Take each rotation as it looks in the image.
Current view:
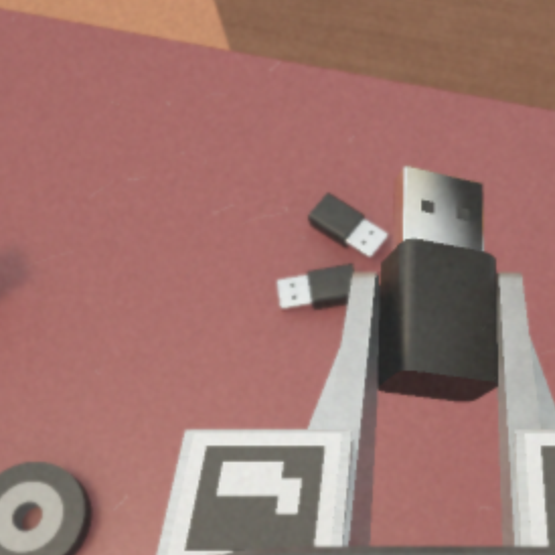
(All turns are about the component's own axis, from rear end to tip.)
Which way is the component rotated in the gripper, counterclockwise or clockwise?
clockwise
